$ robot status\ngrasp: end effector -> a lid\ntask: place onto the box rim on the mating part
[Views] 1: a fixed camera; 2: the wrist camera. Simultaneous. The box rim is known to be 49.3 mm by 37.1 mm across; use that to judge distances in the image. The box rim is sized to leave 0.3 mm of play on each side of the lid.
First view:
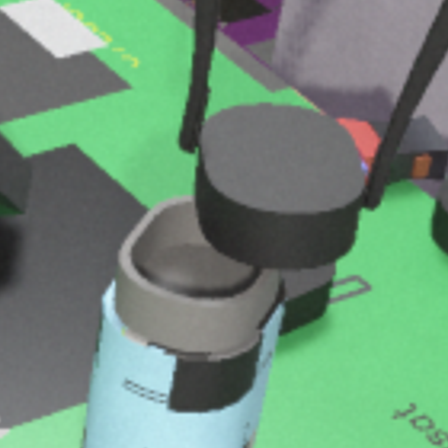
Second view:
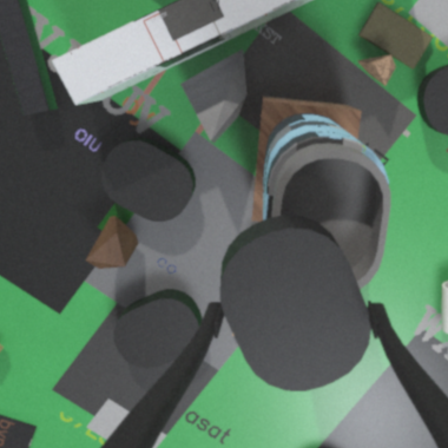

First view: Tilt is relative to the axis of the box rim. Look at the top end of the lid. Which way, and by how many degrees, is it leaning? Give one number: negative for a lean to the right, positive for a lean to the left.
+3°
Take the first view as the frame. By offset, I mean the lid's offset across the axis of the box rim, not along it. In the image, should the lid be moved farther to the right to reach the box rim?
No
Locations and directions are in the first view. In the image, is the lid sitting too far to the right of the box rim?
Yes
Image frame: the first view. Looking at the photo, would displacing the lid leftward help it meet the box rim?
Yes
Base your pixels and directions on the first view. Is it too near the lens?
No
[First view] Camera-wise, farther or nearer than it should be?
Farther
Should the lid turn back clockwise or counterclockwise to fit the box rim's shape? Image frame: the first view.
clockwise
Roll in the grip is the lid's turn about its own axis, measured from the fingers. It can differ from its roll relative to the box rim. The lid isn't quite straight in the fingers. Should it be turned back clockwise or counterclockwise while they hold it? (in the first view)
It should be turned back clockwise, 22 degrees.
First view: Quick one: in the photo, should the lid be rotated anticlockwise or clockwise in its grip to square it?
It should be rotated clockwise in its grip.
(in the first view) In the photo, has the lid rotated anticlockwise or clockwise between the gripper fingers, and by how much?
It has rotated 22° anticlockwise between the fingers.
